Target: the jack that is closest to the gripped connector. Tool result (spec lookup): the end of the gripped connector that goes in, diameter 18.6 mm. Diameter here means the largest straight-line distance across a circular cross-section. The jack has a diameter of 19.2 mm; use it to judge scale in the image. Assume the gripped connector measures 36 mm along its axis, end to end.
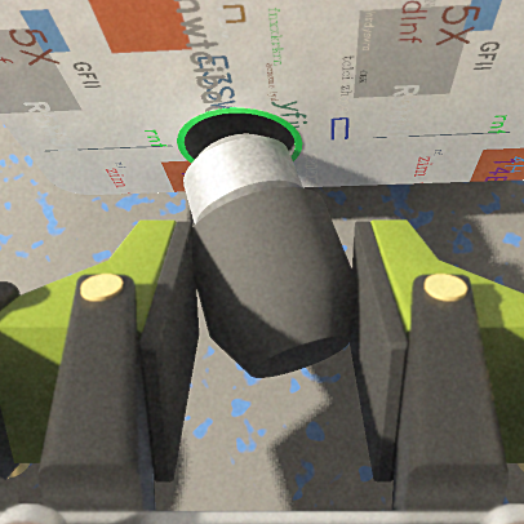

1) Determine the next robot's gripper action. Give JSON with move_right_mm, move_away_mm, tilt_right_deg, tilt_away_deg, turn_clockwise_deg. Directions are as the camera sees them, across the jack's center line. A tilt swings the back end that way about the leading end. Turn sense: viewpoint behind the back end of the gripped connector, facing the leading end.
{"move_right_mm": 1.1, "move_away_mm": -0.5, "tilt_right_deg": -18, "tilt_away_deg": 2, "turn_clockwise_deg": 0}
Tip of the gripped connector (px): (232, 157)
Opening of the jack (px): (239, 145)
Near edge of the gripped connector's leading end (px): (233, 135)
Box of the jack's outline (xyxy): [184, 112, 294, 173]
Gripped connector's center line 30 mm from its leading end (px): (288, 320)
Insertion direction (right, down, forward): [0.00, -0.86, 0.51]
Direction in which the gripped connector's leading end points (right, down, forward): [-0.31, -0.82, 0.49]
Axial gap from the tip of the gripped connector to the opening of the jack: 2 mm
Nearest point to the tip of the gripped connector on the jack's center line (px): (239, 155)
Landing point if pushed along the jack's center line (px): (233, 146)
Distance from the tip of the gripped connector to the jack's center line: 1 mm
